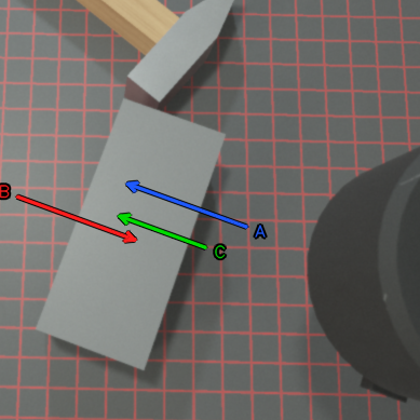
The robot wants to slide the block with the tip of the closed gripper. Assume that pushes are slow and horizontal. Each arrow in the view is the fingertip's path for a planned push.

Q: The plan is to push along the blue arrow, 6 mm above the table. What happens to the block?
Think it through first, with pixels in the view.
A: The push goes from (246, 226) to (127, 183).
In the view, it goes mostly left.
The center of mass is at (130, 234).
The push's line passes above the center of mass.
Pushing left, above the center of mass, turns it counterclockwise.
Answer: It slides, and turns counterclockwise by about 30° (seen from above).
